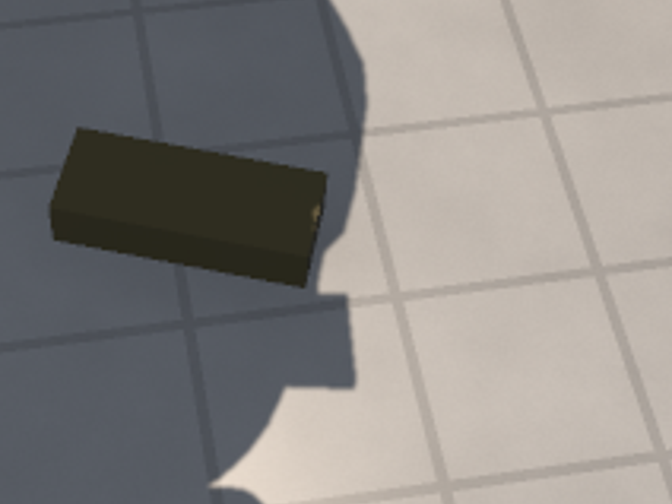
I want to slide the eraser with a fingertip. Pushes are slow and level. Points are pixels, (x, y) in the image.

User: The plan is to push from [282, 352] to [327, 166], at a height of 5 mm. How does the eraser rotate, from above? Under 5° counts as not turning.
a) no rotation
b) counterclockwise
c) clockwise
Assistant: b
